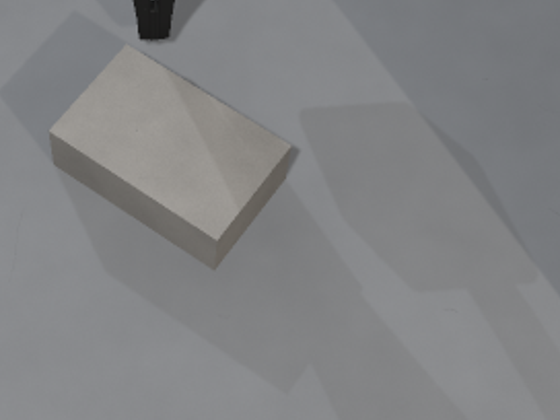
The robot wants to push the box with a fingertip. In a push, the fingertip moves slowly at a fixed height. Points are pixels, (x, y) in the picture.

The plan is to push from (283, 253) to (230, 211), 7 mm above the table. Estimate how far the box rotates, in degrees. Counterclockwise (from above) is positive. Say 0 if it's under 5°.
0
